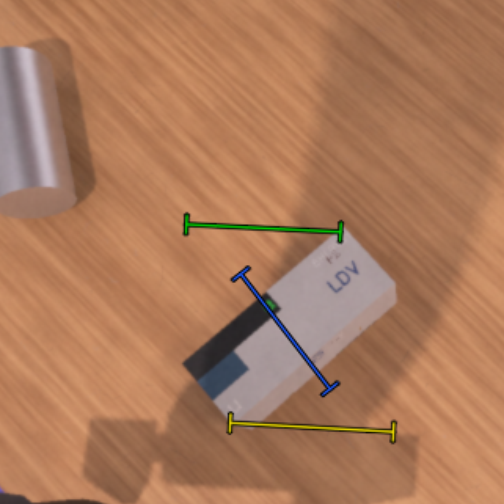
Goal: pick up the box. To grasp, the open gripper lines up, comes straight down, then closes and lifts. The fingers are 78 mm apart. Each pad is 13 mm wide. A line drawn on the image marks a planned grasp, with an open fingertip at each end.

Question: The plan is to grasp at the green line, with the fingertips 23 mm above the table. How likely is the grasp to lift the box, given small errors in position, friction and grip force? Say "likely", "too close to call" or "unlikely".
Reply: unlikely
